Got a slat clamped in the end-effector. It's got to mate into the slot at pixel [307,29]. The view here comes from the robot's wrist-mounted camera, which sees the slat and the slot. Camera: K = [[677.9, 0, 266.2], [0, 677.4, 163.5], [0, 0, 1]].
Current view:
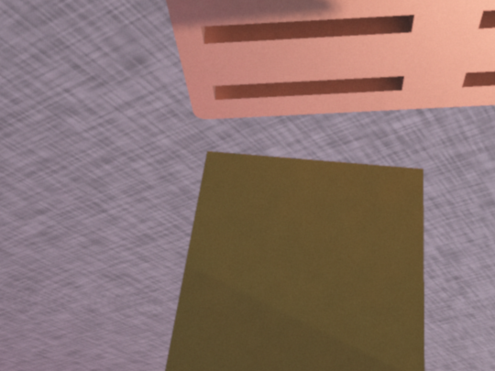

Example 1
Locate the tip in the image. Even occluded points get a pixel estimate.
x=313, y=164
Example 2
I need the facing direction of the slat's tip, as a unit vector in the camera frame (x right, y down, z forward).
[0.11, -0.85, 0.52]
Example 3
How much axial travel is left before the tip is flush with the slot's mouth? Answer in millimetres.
26 mm
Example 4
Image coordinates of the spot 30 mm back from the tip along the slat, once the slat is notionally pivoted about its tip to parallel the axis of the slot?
x=323, y=315
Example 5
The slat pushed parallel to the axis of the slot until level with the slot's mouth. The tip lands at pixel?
x=306, y=60
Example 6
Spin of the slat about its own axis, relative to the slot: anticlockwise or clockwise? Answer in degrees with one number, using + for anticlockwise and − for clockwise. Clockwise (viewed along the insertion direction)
-2
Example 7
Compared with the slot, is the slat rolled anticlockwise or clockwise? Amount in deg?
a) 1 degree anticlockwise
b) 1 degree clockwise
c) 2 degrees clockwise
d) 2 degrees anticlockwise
c
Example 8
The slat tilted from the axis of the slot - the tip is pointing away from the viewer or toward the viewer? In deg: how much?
Toward, 1 degree
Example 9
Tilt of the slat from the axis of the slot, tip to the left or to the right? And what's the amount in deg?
Right, 8 degrees
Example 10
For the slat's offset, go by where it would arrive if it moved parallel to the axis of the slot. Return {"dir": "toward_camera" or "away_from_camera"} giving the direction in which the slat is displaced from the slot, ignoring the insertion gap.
{"dir": "away_from_camera"}
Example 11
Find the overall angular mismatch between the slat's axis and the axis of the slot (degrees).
8 degrees
